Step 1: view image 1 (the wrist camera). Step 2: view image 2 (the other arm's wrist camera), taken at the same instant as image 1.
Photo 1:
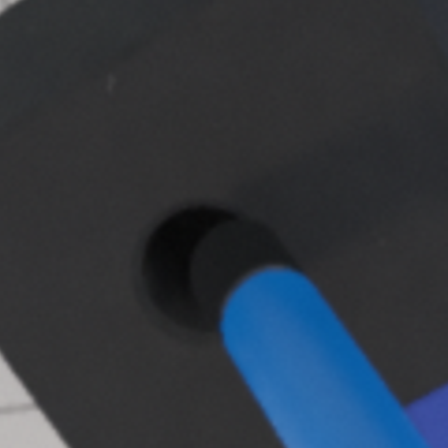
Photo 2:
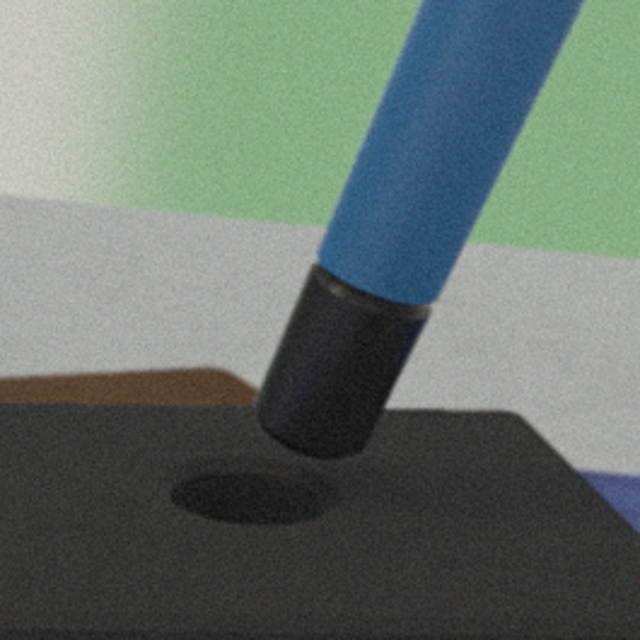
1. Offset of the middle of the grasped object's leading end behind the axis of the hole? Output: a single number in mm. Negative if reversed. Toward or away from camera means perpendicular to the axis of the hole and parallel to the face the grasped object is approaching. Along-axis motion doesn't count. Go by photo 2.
+1.4
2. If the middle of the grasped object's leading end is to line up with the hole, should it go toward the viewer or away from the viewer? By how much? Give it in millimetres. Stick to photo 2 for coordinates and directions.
toward, 1.4 mm
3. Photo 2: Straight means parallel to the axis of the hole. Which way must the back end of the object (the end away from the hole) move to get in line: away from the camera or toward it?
Away from the camera
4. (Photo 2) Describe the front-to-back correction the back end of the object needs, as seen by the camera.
Leaning away from the camera
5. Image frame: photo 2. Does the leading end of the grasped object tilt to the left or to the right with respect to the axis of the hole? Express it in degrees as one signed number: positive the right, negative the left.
-15
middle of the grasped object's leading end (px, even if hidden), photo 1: (235, 265)
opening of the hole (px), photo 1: (204, 274)
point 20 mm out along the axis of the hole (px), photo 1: (195, 377)
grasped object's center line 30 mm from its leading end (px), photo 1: (338, 420)
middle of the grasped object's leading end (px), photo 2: (304, 435)
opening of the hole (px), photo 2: (248, 488)
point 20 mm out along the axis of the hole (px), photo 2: (282, 195)
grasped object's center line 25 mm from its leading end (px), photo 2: (472, 65)
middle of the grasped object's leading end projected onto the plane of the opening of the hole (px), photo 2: (297, 486)
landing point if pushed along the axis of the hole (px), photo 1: (236, 247)
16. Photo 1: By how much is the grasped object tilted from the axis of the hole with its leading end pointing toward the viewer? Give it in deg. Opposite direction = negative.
-2
